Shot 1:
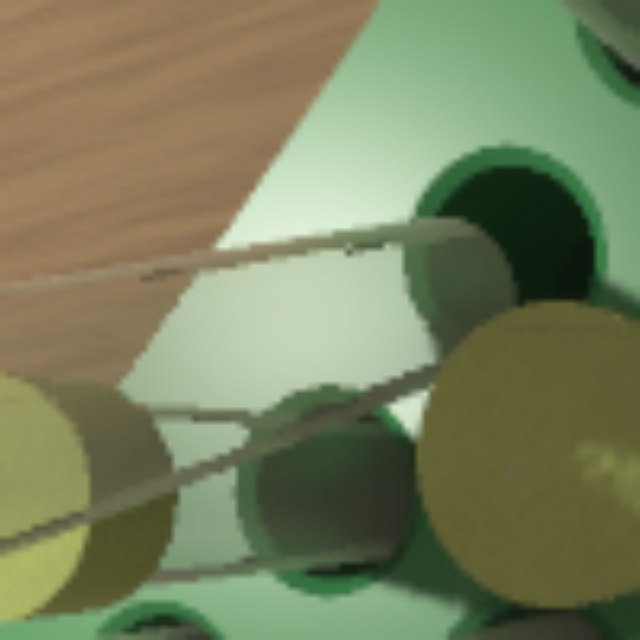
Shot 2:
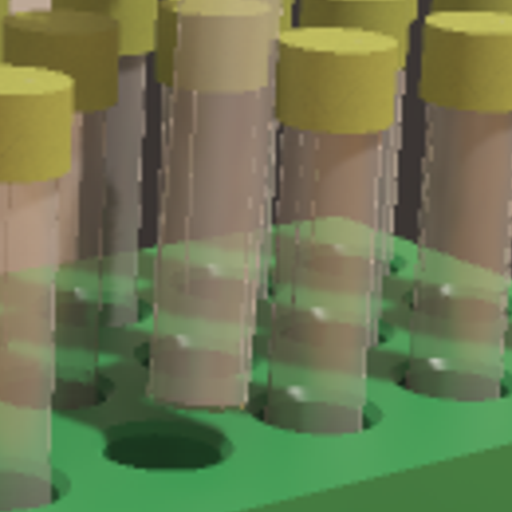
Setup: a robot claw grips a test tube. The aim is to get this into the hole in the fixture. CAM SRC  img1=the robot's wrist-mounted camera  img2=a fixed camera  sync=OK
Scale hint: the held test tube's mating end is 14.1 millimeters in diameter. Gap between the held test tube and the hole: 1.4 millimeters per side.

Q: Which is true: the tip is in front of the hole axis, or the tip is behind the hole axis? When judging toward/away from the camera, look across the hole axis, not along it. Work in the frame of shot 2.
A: Behind
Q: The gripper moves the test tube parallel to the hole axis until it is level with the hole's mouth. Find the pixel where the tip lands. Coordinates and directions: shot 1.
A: (465, 300)
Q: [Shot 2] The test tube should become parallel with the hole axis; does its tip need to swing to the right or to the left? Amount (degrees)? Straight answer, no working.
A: Right, 2°
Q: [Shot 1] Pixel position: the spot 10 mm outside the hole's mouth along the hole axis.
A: (467, 242)
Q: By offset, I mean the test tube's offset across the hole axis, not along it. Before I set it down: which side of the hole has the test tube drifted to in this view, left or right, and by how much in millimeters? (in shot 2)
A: Right, 4.5 millimeters
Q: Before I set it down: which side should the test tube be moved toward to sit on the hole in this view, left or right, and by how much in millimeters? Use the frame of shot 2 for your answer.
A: Left, 4.5 millimeters
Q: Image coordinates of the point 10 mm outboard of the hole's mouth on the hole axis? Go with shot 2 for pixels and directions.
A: (165, 378)
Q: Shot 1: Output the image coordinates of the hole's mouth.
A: (503, 255)
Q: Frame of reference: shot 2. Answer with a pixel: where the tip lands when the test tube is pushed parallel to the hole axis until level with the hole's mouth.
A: (195, 439)
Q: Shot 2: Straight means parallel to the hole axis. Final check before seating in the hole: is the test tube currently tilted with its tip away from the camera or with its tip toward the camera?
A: It is tilted with its tip 10° toward the camera.
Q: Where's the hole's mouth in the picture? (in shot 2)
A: (162, 445)
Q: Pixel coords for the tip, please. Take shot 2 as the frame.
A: (196, 404)
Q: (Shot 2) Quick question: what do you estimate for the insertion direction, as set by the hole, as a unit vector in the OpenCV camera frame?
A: [-0.03, 0.96, 0.28]
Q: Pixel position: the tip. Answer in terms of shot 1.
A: (446, 295)
